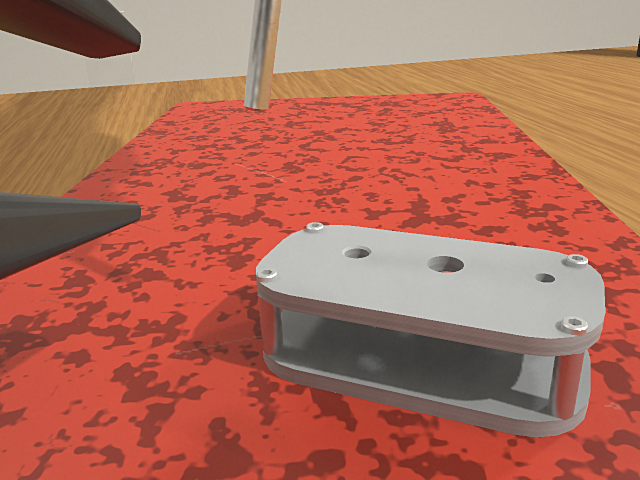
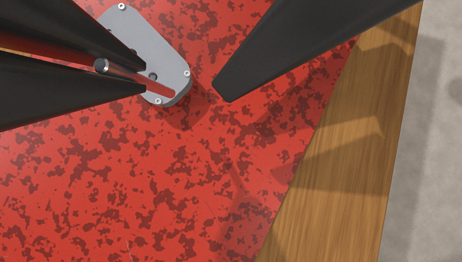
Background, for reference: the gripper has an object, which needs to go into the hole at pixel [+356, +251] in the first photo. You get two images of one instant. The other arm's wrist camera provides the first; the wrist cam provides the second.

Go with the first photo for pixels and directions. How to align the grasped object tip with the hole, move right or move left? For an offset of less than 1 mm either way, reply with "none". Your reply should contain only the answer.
right
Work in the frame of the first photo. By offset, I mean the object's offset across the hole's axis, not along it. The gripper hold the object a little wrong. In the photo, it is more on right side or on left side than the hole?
Left side
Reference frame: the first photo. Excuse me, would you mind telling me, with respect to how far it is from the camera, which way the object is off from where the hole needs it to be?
Too far from the camera
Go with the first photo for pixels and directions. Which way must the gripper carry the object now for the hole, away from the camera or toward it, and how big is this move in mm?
Toward the camera, 8.6 mm.
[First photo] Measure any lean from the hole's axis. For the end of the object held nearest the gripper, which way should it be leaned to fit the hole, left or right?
left
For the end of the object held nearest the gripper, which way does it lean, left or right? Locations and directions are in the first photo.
right
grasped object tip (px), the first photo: [255, 109]
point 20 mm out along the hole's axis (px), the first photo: [355, 172]
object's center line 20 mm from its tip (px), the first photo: [266, 18]
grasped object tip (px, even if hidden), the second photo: [171, 93]
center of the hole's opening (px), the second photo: [153, 77]
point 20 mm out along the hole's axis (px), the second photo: [146, 70]
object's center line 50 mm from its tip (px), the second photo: [127, 75]
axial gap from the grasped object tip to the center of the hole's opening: 33.6 mm
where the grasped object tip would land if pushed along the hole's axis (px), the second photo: [178, 100]
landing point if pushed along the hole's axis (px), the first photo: [267, 241]
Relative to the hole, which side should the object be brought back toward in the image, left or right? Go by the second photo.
Left
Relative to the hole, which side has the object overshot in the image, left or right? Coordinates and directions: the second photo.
Right
